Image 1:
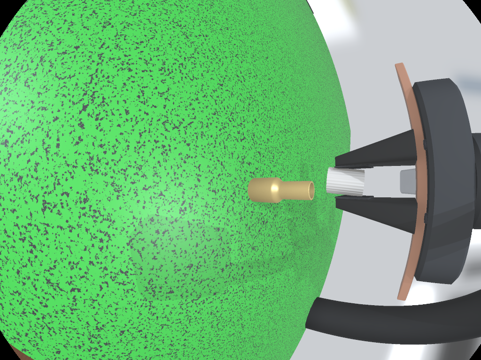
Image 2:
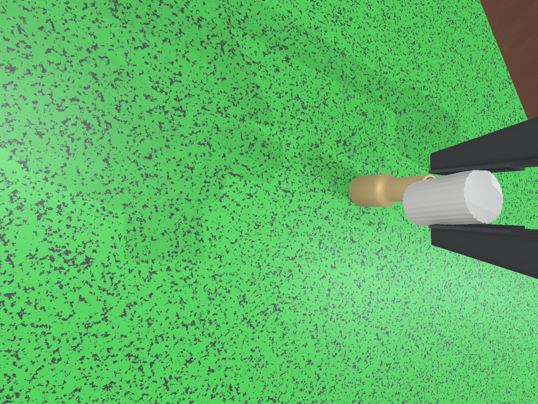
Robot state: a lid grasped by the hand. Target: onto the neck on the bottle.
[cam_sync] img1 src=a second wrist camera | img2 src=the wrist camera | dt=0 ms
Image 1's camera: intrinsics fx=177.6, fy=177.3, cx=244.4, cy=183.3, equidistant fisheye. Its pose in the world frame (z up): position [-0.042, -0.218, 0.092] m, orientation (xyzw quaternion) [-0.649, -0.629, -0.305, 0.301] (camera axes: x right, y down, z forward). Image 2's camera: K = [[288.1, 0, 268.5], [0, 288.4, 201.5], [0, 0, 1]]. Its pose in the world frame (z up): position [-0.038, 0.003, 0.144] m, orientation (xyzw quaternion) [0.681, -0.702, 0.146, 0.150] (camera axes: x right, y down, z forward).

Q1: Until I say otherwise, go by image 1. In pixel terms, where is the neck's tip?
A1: (311, 190)
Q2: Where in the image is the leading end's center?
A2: (328, 179)
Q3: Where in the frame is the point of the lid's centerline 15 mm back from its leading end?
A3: (349, 182)
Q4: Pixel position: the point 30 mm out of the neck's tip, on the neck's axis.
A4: (360, 190)
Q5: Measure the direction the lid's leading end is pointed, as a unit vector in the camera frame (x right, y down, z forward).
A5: [-0.82, -0.10, 0.56]
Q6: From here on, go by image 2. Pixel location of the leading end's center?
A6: (420, 203)
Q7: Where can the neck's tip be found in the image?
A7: (430, 187)
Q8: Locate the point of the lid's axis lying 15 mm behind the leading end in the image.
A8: (456, 199)
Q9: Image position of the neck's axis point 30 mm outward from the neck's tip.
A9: (511, 183)
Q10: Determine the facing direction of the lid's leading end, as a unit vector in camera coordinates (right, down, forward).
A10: [-0.32, 0.11, 0.94]
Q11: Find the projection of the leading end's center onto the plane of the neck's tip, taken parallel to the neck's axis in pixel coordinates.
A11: (405, 203)
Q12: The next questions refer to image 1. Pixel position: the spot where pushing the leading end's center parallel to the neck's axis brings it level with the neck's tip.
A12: (318, 180)
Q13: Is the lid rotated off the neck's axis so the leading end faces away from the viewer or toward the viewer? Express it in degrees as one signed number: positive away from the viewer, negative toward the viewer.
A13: -5
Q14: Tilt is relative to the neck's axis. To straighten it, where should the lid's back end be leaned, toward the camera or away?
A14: It should be leaned toward the camera.
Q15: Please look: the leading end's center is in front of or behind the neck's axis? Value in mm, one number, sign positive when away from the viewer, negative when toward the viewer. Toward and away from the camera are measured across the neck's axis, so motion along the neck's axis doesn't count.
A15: 16
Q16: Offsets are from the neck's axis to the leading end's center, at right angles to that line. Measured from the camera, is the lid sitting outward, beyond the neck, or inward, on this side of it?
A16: Outward
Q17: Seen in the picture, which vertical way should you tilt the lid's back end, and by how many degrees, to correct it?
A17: Up, 6°
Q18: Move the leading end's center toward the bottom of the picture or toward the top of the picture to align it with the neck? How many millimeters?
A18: down, 7 mm
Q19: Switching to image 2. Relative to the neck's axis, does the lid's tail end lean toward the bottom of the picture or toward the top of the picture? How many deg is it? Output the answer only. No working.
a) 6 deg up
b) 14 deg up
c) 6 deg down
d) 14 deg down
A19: a
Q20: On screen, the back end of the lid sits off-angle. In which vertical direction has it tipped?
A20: Up
